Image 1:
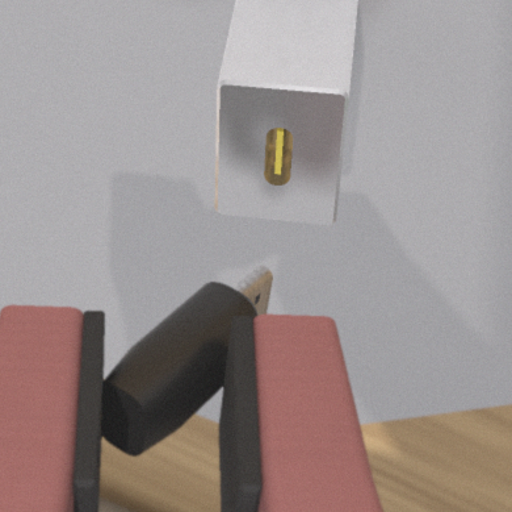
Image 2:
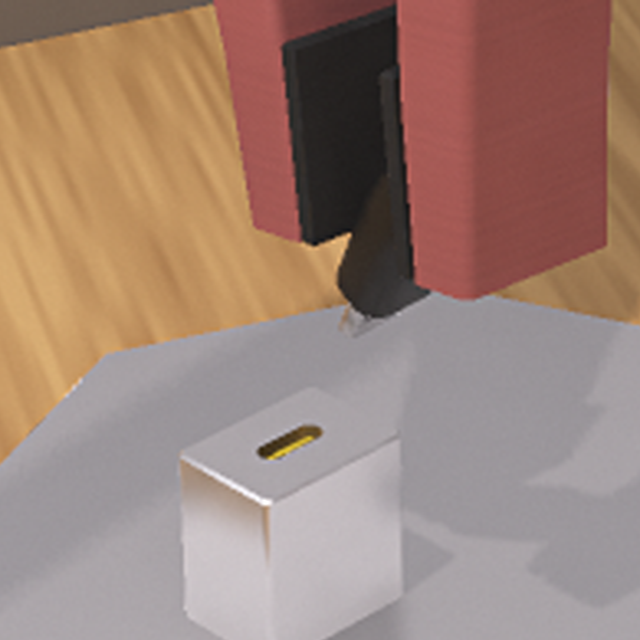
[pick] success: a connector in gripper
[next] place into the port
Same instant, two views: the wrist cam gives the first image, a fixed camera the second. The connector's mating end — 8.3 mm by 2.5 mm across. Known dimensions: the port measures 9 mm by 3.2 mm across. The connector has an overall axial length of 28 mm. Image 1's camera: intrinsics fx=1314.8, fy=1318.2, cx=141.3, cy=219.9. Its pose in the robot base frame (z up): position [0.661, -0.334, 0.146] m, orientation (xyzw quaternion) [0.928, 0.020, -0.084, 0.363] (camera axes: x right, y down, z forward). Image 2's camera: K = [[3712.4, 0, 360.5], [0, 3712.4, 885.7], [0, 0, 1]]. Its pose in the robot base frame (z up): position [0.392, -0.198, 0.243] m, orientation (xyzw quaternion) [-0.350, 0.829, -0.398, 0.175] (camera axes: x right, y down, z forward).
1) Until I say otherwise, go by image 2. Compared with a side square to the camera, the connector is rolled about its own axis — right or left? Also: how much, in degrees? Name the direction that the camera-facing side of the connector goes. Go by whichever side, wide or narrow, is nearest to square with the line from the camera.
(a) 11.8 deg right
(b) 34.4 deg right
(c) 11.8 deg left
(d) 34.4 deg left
d
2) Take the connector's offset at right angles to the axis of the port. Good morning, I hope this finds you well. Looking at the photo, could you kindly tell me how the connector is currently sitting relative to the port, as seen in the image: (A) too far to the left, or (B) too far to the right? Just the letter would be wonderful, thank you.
B
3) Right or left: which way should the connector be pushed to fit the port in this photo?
It should be pushed to the left.
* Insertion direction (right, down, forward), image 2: [0.01, 0.78, 0.62]
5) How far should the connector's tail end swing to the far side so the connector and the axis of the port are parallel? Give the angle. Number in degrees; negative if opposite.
25.3
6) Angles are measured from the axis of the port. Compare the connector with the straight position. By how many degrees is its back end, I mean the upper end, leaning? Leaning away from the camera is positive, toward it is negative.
-25.3°
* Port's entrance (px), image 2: (290, 442)
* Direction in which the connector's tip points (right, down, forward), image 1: [0.61, -0.46, 0.65]
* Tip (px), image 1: (262, 291)
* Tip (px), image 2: (369, 319)
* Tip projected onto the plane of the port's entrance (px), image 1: (271, 230)
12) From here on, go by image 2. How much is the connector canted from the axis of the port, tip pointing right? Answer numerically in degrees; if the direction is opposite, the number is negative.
-13.3
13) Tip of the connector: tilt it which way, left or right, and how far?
13.3° to the right
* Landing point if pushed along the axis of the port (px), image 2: (370, 403)
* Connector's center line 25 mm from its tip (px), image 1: (134, 407)
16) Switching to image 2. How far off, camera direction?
8.0 mm too far from the camera.
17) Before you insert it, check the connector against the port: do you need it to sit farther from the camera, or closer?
Closer
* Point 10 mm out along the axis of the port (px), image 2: (288, 363)
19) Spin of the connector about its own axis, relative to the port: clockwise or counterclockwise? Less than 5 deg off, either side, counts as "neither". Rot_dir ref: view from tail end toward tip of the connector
neither
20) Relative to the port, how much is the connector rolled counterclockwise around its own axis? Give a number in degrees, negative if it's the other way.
-3.5
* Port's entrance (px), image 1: (278, 157)
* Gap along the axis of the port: 10.8 mm
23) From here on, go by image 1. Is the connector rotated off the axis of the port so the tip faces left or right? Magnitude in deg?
Right, 27.9 deg
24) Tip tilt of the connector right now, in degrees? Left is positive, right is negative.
-27.9°
